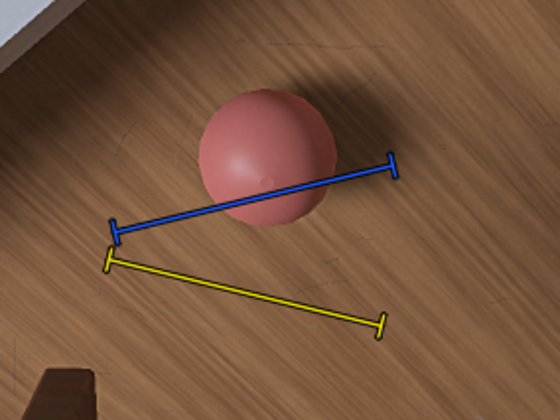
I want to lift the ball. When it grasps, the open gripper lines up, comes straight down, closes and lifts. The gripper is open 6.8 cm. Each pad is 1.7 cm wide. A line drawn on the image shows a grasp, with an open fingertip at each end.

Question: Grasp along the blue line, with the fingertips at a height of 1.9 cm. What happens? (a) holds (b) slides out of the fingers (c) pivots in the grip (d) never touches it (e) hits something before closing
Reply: a
